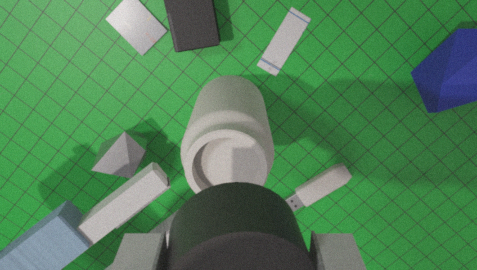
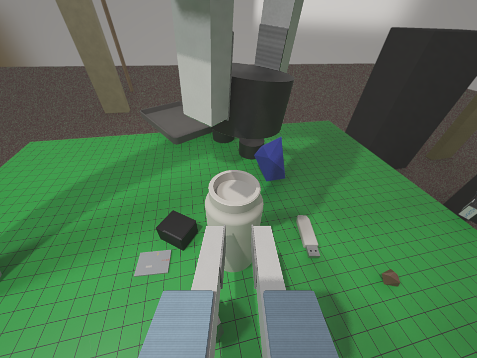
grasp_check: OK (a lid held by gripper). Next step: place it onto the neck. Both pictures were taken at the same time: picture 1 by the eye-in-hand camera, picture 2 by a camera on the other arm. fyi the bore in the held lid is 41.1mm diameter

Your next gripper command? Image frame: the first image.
Tilt the lid's rear end 5 deg left and 2 deg closer to the camera, pivoting on its leading end. Shift the lid 4.1 mm left and 1.8 mm closer to the camera. Then slide it straight on.
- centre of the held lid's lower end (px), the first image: (234, 237)
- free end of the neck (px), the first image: (226, 169)
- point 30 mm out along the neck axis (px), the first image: (224, 202)
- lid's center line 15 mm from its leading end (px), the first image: (237, 267)
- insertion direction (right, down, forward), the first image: [0.00, -0.36, 0.93]
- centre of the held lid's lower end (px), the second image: (242, 121)
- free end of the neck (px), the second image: (234, 185)
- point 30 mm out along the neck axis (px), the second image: (235, 152)
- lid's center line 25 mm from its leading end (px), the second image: (249, 75)
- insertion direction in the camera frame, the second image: [-0.03, 0.75, 0.66]
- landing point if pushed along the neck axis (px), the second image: (239, 183)
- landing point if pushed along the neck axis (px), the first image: (235, 173)
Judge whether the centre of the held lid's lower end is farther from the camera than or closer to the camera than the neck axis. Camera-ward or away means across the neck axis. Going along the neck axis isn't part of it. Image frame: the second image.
farther
